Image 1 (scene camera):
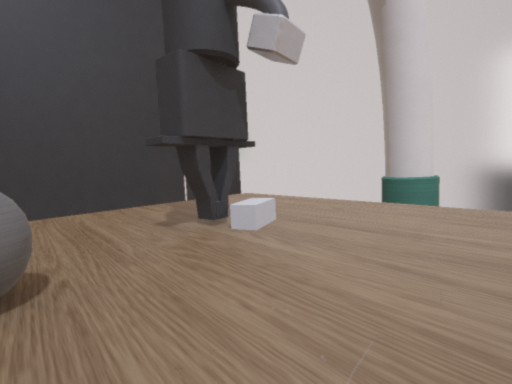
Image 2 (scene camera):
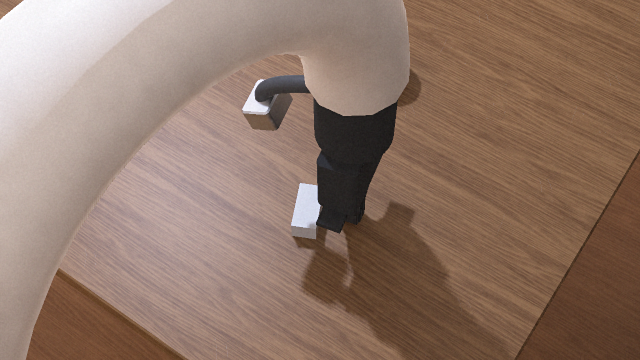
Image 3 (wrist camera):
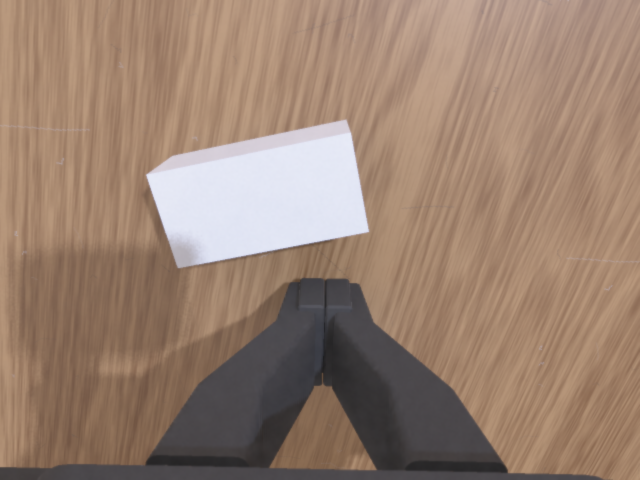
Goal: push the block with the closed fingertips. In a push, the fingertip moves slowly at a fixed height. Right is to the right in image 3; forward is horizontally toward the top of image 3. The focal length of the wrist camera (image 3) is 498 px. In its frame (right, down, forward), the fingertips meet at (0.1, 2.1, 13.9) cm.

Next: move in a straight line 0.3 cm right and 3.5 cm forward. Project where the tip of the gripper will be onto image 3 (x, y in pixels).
(337, 193)

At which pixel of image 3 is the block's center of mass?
(264, 191)

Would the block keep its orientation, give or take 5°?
No.

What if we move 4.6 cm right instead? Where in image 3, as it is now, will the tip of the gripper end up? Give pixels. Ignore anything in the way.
(489, 316)
